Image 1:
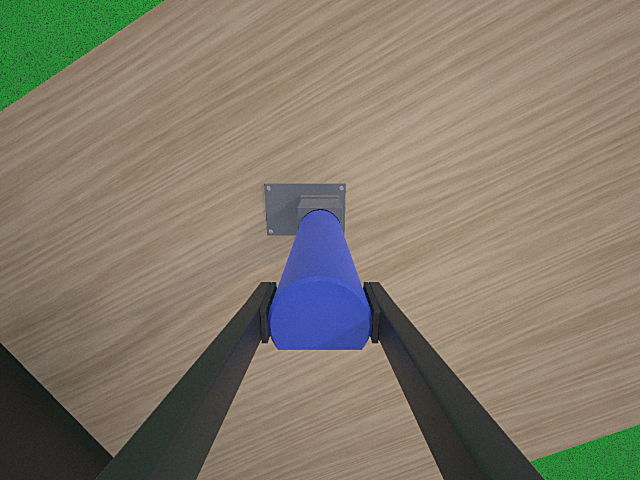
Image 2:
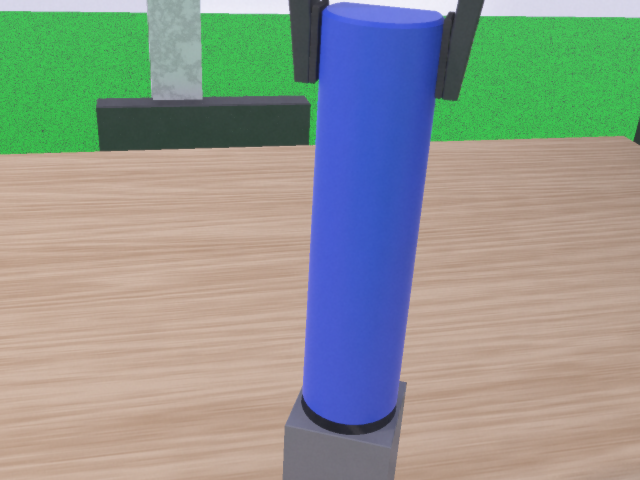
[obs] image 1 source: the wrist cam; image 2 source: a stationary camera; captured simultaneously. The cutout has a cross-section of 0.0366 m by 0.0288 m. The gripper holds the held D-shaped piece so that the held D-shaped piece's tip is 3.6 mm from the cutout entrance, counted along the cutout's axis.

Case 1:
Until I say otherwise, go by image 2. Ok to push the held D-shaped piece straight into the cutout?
Yes. It's lined up and straight, so guide it straight in.
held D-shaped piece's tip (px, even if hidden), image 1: (320, 230)
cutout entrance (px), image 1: (320, 229)
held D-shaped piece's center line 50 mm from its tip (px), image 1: (320, 247)
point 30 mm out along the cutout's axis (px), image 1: (320, 238)
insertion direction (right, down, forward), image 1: [0.00, -0.27, 0.96]
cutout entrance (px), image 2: (348, 402)
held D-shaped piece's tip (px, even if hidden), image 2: (349, 394)
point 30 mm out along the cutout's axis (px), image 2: (354, 337)
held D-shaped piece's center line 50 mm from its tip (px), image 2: (359, 282)
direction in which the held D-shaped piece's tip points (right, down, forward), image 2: [-0.05, 0.88, 0.47]
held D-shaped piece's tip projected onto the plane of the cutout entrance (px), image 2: (348, 402)
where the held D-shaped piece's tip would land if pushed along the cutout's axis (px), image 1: (320, 229)
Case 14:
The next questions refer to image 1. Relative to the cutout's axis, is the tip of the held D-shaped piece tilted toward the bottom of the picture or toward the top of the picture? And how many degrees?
0°
